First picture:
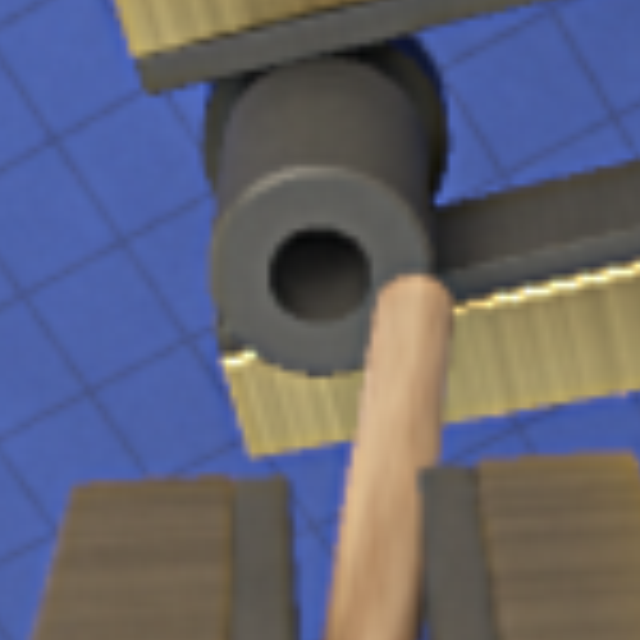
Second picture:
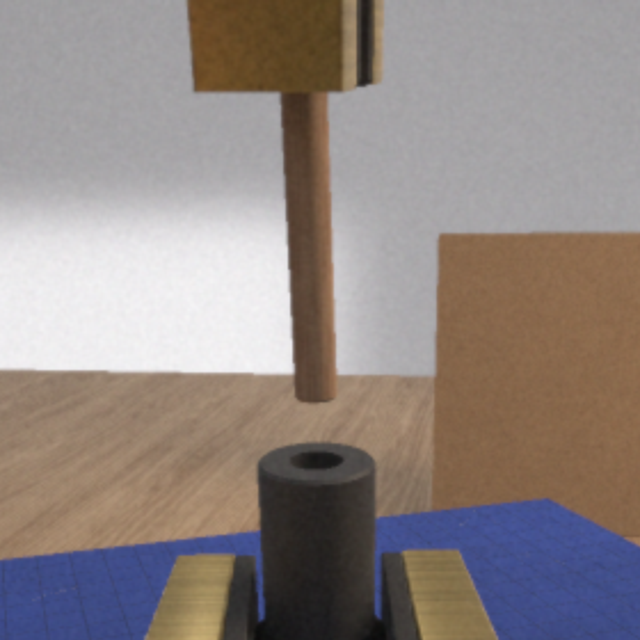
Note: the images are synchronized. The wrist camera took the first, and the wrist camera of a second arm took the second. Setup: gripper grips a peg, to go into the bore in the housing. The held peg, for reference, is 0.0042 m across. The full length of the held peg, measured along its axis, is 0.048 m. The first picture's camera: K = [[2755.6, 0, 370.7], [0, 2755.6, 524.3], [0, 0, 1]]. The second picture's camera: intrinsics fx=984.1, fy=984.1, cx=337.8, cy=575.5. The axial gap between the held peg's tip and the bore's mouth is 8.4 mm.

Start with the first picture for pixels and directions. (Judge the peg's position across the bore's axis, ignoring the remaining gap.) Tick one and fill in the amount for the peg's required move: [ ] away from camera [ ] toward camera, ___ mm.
Away from camera, 1.4 mm
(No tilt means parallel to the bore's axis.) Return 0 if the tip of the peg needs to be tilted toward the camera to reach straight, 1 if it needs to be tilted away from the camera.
1
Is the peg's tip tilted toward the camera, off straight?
Yes.
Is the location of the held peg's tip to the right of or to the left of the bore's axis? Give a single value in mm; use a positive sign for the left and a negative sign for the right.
-5.3
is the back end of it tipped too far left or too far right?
left
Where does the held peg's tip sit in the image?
[415, 310]
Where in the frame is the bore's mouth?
[319, 275]
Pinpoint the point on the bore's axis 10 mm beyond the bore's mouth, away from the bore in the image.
[316, 346]
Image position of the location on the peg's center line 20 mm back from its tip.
[392, 488]
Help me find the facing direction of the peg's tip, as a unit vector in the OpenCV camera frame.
[0.07, -0.49, 0.87]
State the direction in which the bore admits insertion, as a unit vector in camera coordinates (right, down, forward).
[0.00, -0.46, 0.89]
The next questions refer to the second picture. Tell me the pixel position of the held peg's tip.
[316, 399]
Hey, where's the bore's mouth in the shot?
[316, 460]
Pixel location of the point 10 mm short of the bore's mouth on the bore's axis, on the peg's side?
[314, 369]
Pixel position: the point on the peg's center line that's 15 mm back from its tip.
[309, 240]
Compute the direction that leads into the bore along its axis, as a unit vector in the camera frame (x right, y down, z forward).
[0.01, 0.90, 0.44]
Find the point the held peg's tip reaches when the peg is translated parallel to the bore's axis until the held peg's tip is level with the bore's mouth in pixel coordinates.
[317, 478]
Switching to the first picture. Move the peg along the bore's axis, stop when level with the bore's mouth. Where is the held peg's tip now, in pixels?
[413, 252]
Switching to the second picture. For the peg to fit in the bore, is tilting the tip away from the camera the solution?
Yes
